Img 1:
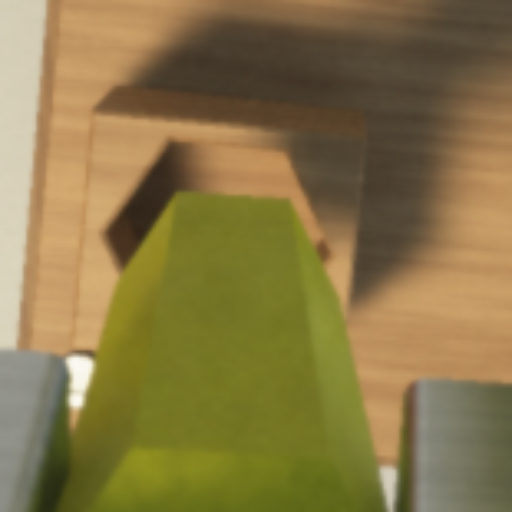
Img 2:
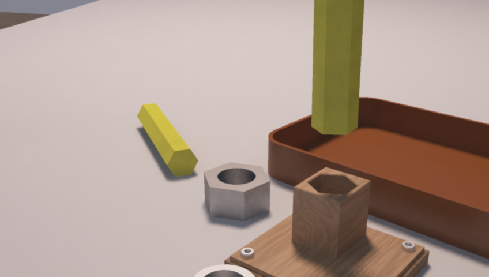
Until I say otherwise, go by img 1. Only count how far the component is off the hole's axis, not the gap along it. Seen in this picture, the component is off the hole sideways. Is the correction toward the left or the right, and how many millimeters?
Toward the left, 2.0 mm
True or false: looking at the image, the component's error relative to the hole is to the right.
True
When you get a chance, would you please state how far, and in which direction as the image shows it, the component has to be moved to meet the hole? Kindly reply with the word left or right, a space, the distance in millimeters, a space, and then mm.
left 2.0 mm
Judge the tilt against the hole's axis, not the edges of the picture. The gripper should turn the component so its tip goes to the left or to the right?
So the tip goes to the right.
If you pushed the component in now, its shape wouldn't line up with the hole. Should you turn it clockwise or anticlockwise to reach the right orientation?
Turn it clockwise.
